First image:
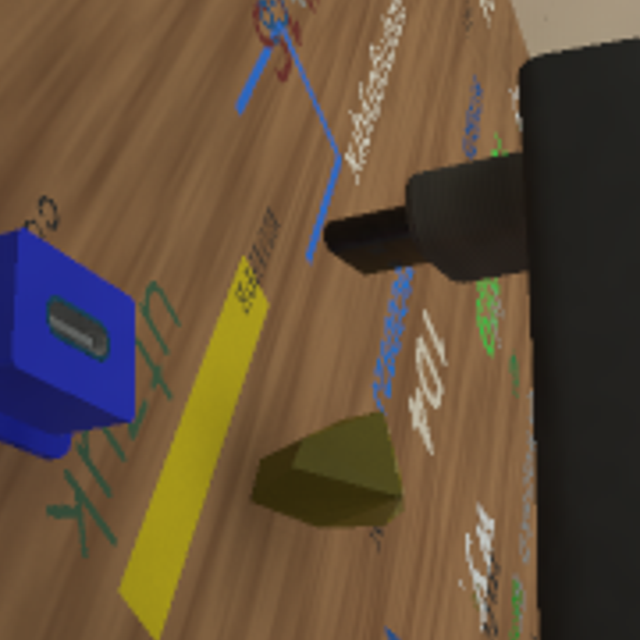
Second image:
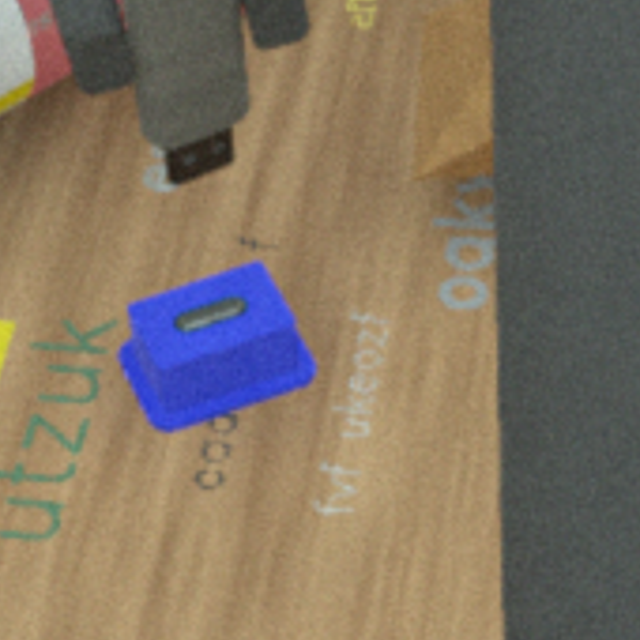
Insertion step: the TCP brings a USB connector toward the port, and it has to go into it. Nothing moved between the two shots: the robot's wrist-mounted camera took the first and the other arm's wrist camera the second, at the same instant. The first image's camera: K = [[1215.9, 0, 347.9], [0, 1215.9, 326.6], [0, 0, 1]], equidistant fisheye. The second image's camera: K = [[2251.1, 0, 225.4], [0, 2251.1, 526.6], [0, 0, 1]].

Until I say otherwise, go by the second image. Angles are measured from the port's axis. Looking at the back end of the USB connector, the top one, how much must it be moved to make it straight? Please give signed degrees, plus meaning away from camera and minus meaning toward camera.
-2°
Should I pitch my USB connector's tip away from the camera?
Yes.
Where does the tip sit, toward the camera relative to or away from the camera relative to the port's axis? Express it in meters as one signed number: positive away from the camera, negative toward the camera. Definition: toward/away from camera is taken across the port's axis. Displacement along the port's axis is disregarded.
-0.001
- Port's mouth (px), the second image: [210, 314]
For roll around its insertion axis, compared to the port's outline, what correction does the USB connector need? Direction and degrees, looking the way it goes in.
Clockwise 6°
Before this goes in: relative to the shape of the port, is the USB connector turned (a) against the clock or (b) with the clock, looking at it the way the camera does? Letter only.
a
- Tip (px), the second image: [201, 170]
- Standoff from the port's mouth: 0.024 m
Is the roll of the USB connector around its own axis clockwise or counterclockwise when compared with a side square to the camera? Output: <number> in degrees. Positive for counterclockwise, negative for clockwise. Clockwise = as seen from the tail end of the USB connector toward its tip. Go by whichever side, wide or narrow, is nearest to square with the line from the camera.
+23
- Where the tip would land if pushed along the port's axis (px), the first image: [76, 312]
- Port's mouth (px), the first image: [78, 329]
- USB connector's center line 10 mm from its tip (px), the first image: [472, 223]
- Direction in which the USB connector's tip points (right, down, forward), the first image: [-0.92, 0.17, 0.35]
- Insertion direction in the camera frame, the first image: [-0.92, 0.19, 0.34]
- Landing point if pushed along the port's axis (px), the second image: [218, 320]
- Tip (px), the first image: [344, 249]
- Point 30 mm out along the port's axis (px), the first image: [423, 252]
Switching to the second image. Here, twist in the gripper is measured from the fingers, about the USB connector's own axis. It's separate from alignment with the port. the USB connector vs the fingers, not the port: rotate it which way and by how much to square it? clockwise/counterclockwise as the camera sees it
clockwise, 18°
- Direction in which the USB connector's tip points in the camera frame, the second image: [0.08, 0.64, 0.76]
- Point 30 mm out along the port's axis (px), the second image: [188, 123]
